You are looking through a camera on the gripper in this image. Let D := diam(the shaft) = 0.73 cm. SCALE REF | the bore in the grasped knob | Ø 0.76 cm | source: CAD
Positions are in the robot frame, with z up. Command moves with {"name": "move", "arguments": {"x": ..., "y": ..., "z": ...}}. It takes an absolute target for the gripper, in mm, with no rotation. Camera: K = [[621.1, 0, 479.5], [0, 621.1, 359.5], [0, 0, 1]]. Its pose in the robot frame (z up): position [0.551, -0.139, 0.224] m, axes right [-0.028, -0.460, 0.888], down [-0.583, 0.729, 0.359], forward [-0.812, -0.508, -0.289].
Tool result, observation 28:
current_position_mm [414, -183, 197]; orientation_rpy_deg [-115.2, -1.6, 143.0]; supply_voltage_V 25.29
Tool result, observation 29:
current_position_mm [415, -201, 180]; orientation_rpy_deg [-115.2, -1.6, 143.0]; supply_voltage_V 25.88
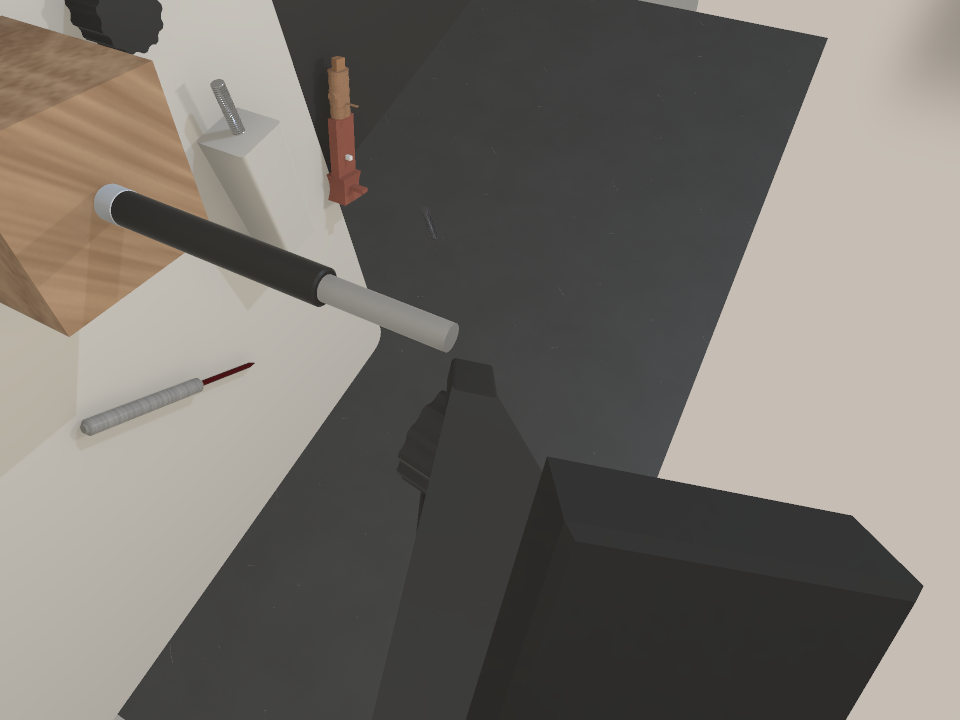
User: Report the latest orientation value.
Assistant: [-115.2, -1.6, 143.0]
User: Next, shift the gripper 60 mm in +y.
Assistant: {"name": "move", "arguments": {"x": 415, "y": -141, "z": 180}}
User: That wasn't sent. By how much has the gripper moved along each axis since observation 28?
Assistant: [1, -18, -17]
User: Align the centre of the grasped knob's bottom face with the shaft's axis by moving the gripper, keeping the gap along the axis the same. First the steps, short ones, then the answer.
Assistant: Now at [415, -201, 180]
Move by [18, -16, 0]
x: 415 + 18 = 433
y: -201 - 16 = -217
z: 180 + 0 = 180
Final answer: {"name": "move", "arguments": {"x": 433, "y": -217, "z": 180}}
